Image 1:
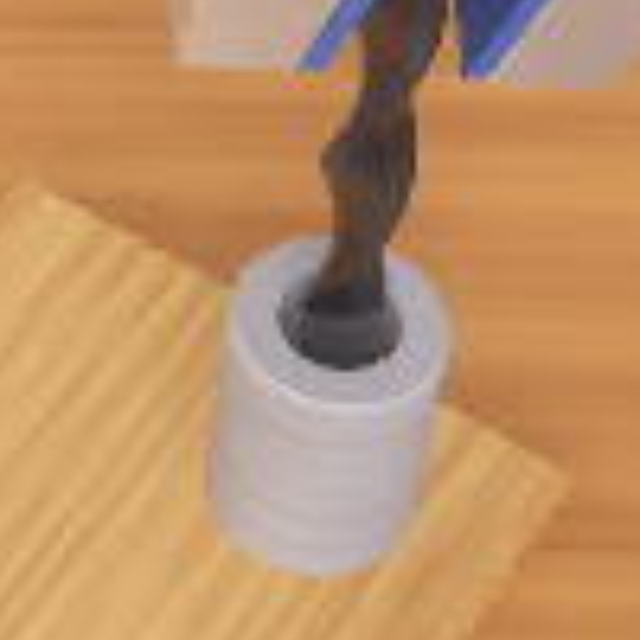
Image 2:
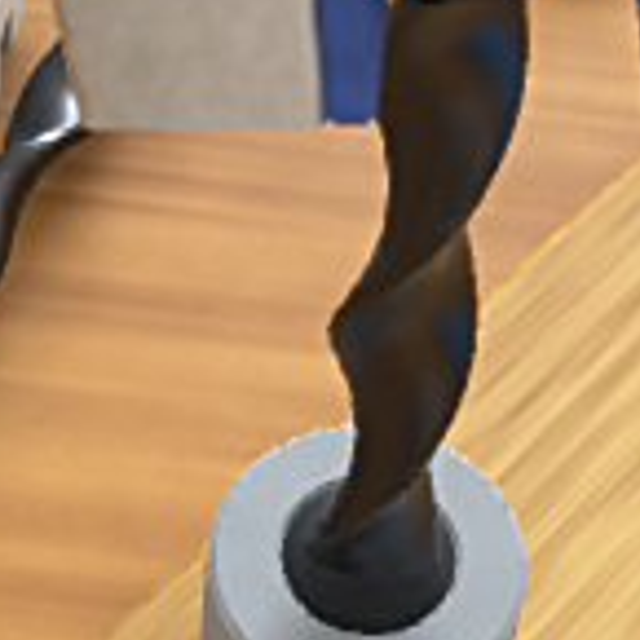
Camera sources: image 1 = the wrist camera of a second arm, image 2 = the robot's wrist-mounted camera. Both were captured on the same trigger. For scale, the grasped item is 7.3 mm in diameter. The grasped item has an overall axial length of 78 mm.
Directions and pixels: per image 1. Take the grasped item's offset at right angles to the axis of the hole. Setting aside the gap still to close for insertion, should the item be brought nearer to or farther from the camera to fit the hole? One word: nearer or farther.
nearer

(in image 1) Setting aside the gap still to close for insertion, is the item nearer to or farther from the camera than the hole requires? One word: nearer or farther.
farther

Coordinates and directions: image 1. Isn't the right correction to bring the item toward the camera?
Yes
